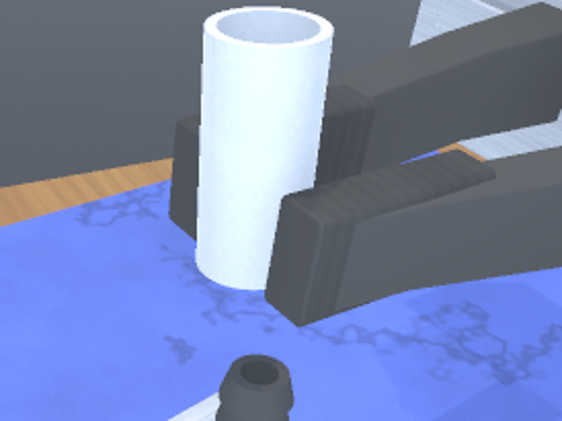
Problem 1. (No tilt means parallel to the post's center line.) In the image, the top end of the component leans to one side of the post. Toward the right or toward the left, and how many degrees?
Toward the left, 3°
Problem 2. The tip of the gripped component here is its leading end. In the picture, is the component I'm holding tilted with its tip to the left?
No
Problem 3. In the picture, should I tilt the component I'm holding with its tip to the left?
Yes
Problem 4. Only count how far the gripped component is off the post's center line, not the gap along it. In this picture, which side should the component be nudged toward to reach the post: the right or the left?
It should be nudged toward the right.
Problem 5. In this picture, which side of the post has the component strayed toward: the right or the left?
It has strayed toward the left.
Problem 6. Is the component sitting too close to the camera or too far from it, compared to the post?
Too far
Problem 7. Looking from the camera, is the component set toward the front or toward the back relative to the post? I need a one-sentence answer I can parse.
It is set toward the back.
